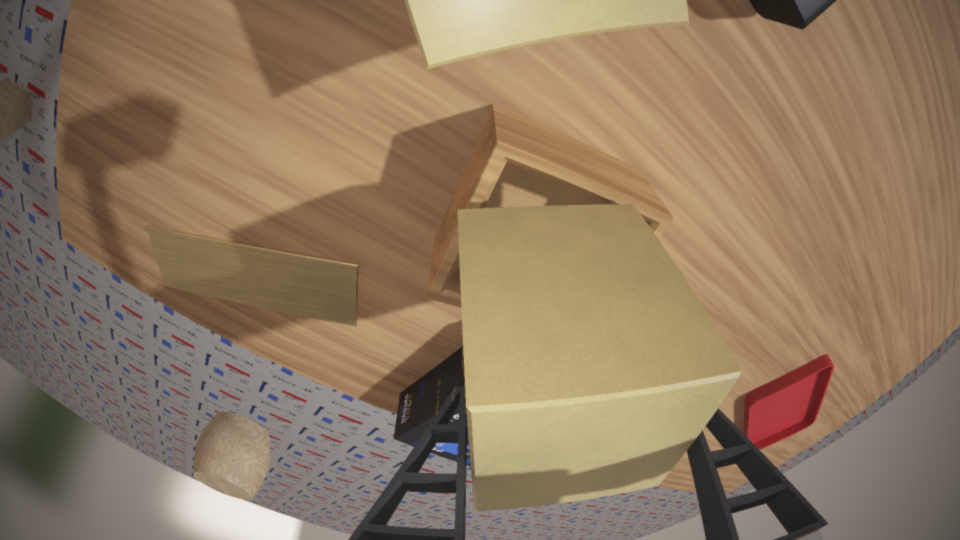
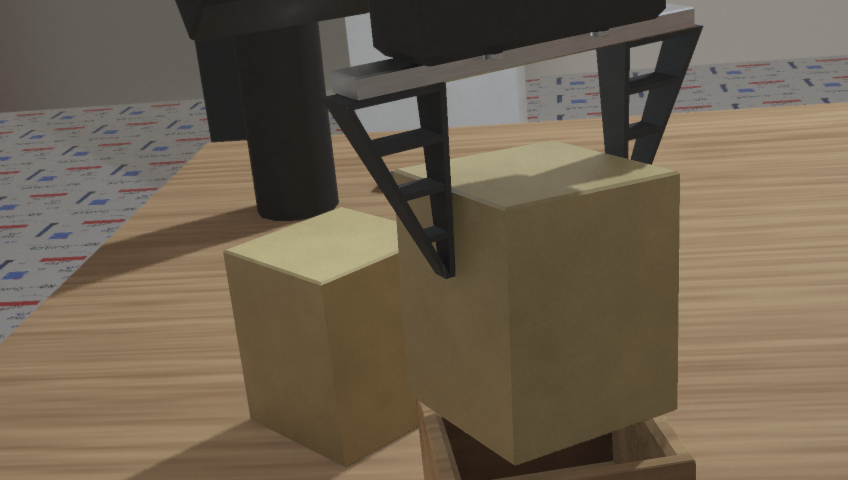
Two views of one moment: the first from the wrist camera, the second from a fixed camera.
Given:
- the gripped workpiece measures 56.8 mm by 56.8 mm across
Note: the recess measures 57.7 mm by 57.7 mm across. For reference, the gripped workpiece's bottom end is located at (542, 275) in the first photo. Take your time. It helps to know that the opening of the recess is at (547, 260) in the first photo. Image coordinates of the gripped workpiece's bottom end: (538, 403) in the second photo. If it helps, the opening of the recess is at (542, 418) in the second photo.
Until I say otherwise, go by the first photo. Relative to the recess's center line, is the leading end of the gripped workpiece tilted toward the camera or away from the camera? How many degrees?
Away, 1°
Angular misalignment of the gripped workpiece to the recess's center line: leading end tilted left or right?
Left
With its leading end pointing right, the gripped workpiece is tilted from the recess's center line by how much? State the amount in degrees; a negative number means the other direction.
-4
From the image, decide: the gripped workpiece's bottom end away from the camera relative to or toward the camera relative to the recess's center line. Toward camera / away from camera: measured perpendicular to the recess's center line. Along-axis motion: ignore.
Away
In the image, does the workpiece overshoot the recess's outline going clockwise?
No.
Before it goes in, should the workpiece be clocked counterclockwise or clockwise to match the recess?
clockwise
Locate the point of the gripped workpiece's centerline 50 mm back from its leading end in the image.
(574, 393)
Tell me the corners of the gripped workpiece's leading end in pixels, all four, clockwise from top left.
(460, 210), (629, 205), (602, 324), (466, 334)
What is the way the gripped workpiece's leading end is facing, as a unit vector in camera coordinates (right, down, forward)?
[-0.05, -0.61, 0.79]
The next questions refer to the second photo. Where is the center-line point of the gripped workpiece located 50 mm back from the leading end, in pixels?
(534, 241)
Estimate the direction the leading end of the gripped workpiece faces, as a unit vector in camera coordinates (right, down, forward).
[0.05, 0.96, 0.29]
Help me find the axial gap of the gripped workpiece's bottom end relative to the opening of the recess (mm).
6.7 mm
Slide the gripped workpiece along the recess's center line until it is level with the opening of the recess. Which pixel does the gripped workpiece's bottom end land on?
(539, 423)
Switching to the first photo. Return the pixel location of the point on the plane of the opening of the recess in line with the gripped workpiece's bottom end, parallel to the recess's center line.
(540, 263)
